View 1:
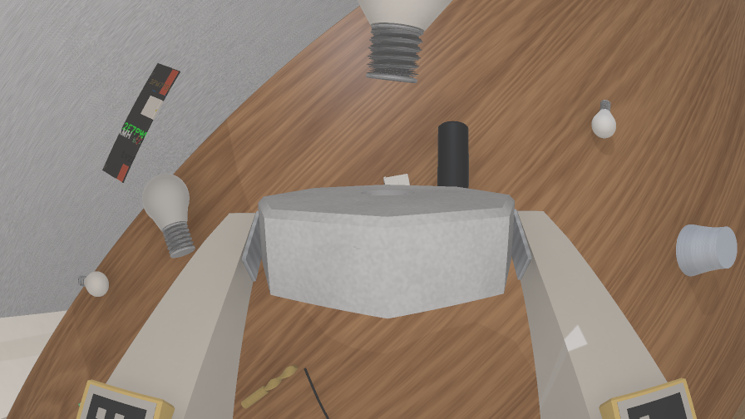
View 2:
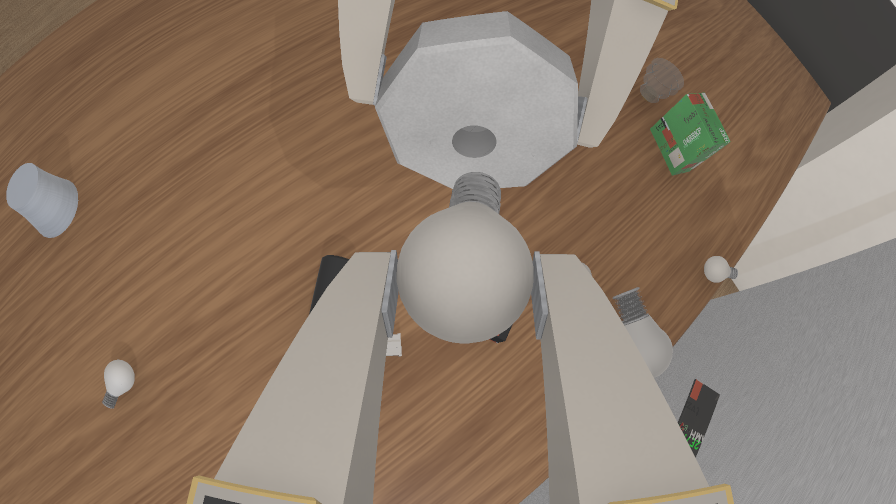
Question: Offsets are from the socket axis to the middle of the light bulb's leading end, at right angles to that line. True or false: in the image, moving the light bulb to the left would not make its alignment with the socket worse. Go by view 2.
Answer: True

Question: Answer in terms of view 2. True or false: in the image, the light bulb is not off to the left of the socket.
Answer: True

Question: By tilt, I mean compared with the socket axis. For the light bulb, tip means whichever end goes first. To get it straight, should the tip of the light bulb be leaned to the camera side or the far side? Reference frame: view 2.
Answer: Lean it 12° to the camera side.

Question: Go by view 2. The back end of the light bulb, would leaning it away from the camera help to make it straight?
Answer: Yes

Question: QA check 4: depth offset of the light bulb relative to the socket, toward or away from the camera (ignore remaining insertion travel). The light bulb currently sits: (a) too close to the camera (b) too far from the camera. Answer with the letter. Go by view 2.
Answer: a

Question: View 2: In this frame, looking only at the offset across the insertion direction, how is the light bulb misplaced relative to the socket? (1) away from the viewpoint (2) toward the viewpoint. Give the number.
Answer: 2

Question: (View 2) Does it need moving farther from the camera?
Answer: Yes.

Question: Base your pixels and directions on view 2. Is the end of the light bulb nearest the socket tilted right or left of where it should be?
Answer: right

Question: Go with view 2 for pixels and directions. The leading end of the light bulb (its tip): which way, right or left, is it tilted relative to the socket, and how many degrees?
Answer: Right, 5°

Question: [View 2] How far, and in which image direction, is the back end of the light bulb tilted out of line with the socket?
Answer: 5° to the left
